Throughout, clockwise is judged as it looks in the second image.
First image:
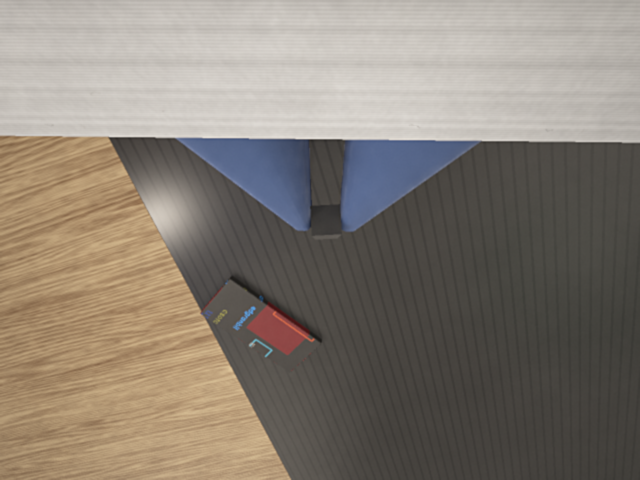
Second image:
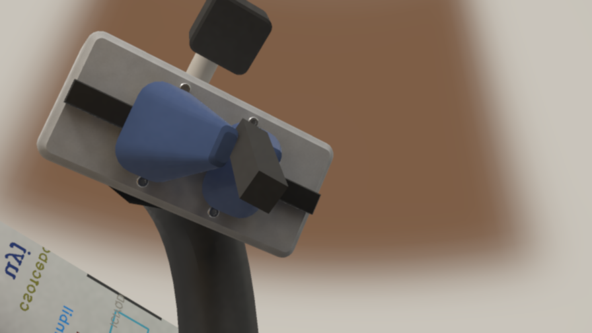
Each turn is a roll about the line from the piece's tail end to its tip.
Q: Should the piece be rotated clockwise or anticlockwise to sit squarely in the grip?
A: Anticlockwise
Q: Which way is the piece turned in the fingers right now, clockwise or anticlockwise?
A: Clockwise
